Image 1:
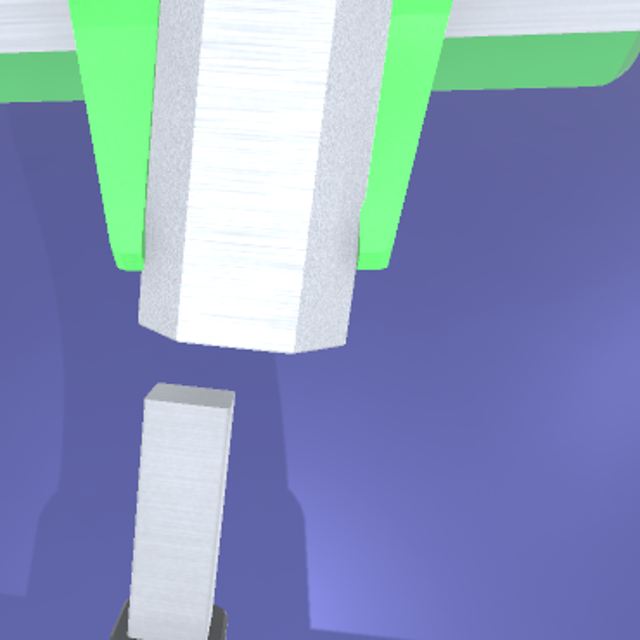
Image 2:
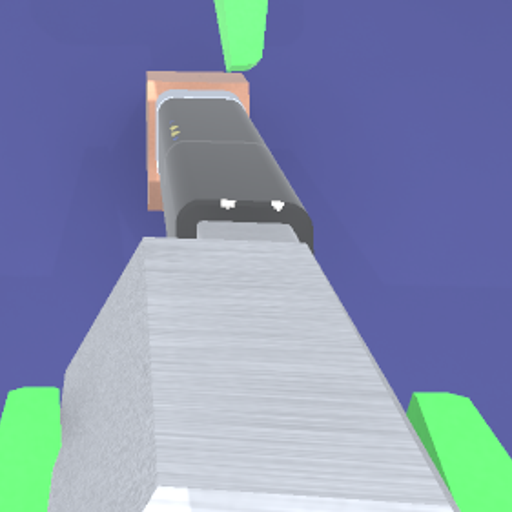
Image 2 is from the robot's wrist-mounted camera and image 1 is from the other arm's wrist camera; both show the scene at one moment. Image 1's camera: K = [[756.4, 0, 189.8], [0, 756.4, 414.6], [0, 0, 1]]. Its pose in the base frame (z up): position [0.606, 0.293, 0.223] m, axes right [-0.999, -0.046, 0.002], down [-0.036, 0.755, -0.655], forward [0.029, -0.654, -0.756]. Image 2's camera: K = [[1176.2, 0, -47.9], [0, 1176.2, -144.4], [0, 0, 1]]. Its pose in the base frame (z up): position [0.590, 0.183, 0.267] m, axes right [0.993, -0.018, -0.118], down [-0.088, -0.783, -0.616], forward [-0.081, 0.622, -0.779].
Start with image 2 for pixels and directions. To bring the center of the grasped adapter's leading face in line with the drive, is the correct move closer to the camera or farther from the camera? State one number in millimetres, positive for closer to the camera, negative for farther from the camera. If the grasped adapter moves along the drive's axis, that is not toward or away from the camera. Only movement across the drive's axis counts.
-5.8
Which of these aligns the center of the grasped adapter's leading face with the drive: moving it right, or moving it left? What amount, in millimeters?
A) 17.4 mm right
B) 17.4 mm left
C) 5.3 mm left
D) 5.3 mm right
D
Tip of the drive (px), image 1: (191, 395)
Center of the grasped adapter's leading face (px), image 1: (240, 335)
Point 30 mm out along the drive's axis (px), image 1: (210, 192)
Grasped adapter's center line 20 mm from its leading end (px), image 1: (255, 190)
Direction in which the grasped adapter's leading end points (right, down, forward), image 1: [-0.09, 0.97, 0.24]
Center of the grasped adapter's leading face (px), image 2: (225, 379)
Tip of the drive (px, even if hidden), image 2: (283, 384)
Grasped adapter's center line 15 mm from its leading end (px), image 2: (240, 451)
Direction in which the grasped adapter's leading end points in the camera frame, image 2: [0.14, 0.05, 0.99]
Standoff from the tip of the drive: 10.5 mm
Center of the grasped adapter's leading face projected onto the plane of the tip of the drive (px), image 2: (216, 339)
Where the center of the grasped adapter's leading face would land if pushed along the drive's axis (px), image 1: (232, 405)
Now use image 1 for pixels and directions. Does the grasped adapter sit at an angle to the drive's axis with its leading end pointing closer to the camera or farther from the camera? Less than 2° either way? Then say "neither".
neither
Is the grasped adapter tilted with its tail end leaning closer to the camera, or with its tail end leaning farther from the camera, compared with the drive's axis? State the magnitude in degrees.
0°
